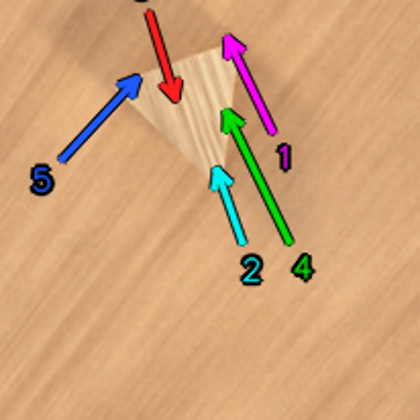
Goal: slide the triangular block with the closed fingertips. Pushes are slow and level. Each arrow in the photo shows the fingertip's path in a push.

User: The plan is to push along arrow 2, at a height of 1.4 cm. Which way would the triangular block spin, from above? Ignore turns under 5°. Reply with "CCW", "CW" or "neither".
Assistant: neither
